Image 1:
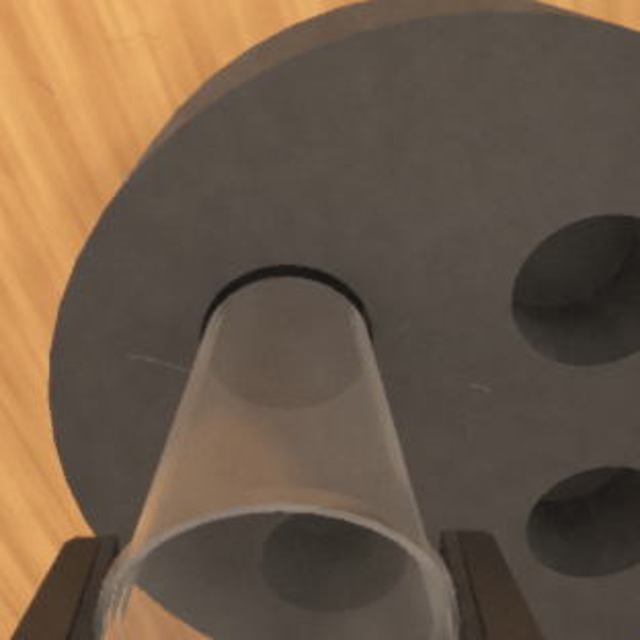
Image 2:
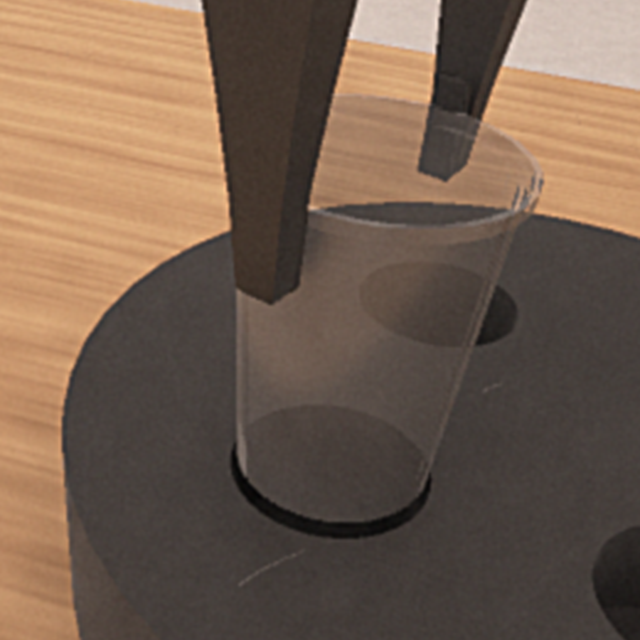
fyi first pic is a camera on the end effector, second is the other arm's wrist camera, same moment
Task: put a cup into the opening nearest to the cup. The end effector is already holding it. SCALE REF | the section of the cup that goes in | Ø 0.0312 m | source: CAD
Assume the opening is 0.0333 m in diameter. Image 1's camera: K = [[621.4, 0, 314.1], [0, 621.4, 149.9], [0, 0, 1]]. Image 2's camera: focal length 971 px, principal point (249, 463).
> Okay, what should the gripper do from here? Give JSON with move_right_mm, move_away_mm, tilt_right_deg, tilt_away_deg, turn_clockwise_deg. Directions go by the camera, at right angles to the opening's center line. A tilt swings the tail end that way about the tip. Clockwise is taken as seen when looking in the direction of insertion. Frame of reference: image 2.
{"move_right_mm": 0.0, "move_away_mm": 0.0, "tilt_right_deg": 0, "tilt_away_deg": 0, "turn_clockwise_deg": 0}

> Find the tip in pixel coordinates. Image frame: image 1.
(286, 349)

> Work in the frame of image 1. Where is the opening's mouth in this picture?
(287, 340)

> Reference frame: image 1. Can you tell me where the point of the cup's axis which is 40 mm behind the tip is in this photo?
(281, 546)

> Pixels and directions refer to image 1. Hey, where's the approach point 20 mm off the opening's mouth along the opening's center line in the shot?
(284, 417)

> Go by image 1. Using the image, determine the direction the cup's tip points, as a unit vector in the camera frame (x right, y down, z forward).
[-0.02, -0.33, 0.94]

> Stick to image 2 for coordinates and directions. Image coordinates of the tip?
(332, 455)

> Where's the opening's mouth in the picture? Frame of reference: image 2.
(330, 466)

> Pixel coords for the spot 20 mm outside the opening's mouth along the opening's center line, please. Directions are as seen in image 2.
(347, 367)

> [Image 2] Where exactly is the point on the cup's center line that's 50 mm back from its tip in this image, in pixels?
(382, 162)

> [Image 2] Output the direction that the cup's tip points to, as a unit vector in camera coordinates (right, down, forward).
[-0.07, 0.75, 0.66]

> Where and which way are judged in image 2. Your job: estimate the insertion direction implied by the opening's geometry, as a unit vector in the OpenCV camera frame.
[-0.07, 0.75, 0.66]

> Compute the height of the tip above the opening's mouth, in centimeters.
0.3 cm

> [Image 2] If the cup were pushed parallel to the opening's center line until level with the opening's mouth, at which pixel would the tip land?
(330, 466)

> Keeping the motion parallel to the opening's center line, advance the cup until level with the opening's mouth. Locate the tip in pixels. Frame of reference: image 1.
(287, 340)
